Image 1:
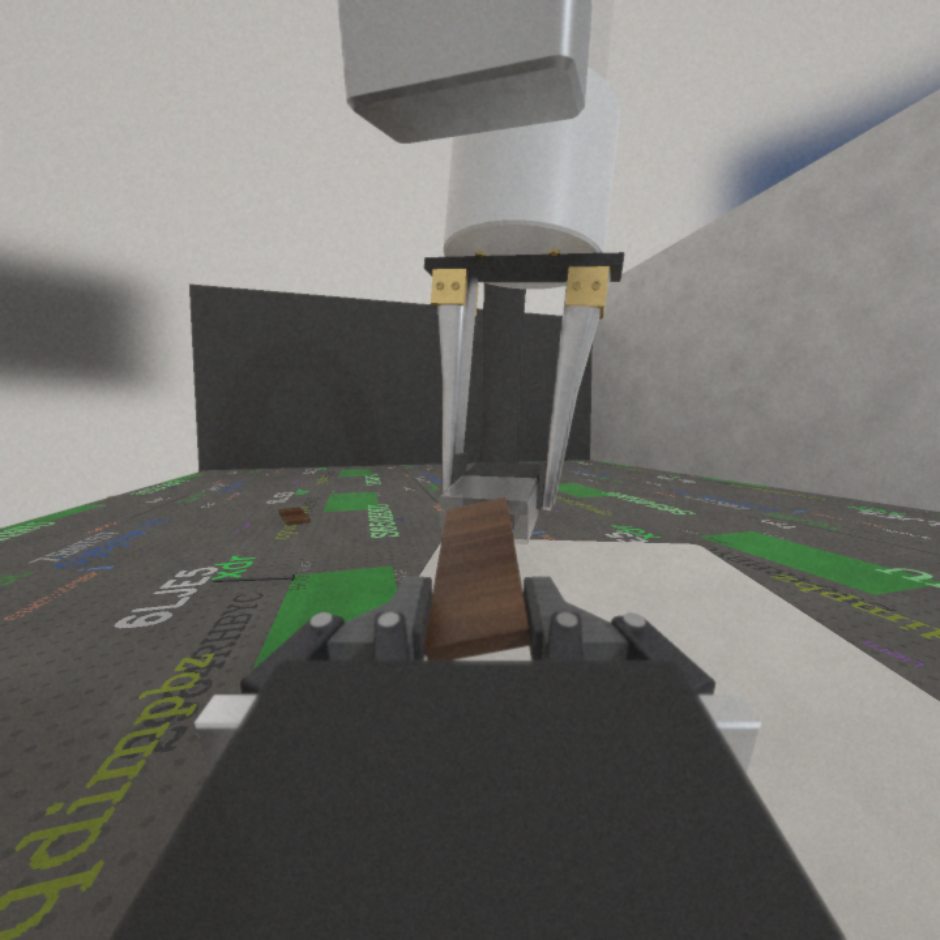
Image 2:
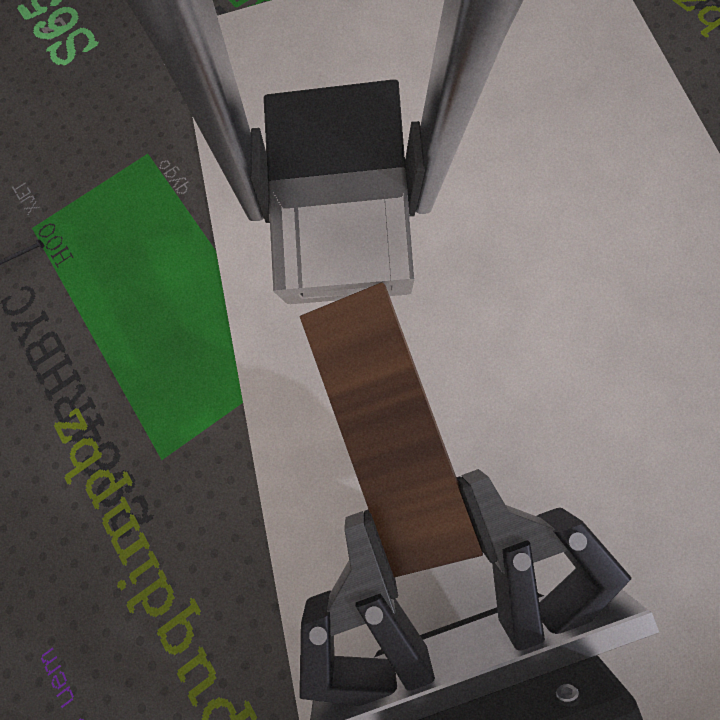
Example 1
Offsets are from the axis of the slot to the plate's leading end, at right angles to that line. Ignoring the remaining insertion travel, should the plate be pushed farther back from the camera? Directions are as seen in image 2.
Yes.

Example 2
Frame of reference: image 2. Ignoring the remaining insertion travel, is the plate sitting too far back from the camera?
No.

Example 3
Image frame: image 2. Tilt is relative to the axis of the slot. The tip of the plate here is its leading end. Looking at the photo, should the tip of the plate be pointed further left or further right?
It should be pointed further right.

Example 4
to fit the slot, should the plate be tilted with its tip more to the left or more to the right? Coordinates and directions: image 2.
right

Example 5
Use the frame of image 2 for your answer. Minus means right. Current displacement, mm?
1 mm

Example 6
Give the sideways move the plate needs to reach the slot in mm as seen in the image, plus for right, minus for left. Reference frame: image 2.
+1 mm

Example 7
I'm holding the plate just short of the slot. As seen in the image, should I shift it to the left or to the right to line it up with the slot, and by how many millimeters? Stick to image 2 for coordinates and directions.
To the right, 1 mm

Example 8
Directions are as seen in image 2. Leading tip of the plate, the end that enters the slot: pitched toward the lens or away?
Toward the lens

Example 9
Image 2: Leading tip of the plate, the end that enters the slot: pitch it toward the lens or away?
Away

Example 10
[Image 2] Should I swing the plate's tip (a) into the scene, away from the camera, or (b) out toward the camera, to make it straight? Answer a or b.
a
